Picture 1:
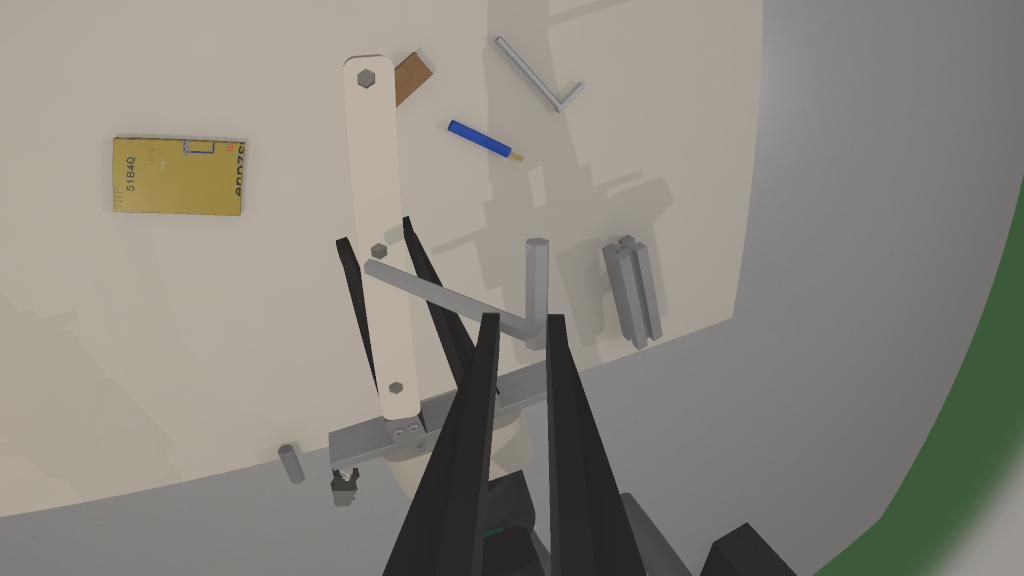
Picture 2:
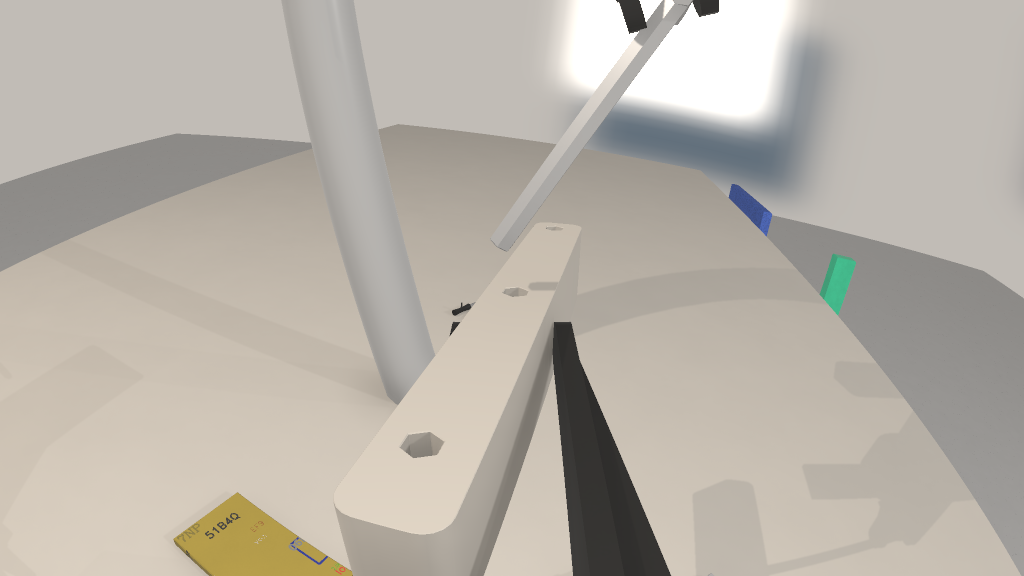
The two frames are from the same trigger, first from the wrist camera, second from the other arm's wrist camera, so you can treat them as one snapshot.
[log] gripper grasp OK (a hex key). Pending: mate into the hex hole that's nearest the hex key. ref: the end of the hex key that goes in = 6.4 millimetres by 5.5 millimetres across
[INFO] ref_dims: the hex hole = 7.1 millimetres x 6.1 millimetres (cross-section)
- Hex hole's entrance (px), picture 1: (379, 251)
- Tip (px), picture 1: (369, 266)
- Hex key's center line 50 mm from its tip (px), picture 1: (467, 306)
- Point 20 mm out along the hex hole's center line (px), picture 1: (383, 273)
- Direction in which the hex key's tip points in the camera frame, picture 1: [-0.76, -0.27, 0.59]
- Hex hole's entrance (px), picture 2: (515, 291)
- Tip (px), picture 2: (499, 244)
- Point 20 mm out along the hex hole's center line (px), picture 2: (517, 217)
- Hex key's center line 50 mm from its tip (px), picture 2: (617, 81)
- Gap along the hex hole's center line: 13 mm
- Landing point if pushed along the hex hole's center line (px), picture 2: (498, 290)
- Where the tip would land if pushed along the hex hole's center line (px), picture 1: (367, 253)
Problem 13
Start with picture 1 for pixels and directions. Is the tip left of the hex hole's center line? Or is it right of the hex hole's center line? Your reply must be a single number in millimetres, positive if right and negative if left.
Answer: -4
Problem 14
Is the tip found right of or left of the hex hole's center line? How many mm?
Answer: Left, 4 mm
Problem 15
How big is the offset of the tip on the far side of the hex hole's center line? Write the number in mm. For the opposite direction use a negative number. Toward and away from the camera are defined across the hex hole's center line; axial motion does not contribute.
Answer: 0
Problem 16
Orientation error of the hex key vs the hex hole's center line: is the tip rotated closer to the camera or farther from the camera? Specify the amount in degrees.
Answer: Farther, 1 deg
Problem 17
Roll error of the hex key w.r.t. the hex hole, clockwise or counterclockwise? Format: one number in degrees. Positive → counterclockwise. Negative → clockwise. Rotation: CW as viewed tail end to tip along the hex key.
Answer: 0
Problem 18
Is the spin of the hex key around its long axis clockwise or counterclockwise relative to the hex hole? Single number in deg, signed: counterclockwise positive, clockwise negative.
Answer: 0
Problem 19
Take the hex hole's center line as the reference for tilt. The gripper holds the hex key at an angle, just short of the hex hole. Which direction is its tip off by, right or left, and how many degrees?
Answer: Left, 33 degrees
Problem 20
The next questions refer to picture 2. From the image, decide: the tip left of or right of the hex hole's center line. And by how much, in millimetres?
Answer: Left, 4 mm
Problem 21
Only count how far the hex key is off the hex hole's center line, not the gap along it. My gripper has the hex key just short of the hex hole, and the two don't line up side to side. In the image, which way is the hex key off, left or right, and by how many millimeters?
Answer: Left, 4 mm
